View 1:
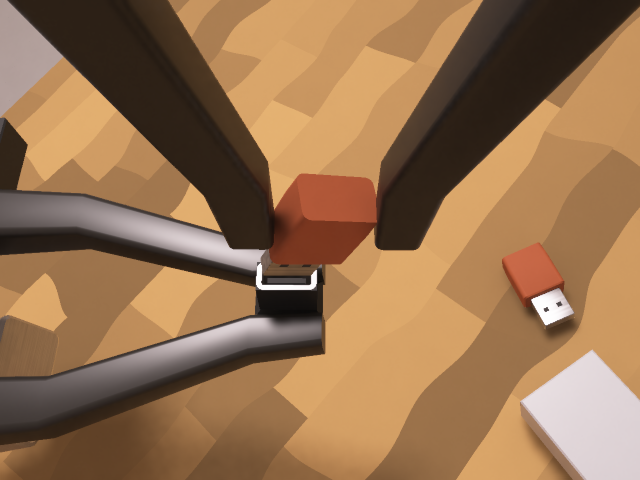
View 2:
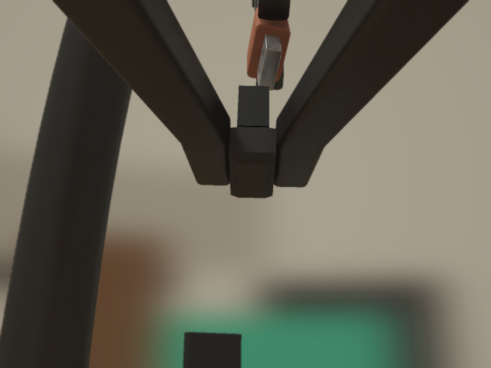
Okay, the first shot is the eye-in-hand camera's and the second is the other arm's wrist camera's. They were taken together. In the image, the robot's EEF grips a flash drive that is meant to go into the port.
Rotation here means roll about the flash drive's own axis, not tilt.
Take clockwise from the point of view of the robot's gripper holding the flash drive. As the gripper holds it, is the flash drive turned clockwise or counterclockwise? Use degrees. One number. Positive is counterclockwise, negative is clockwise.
10.3

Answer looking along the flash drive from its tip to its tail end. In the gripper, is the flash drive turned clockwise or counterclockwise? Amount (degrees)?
10.3° clockwise

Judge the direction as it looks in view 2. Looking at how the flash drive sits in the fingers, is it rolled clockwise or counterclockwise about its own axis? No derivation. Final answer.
Clockwise

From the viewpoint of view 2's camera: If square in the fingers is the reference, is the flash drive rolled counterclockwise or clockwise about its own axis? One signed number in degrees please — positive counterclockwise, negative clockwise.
-10.3
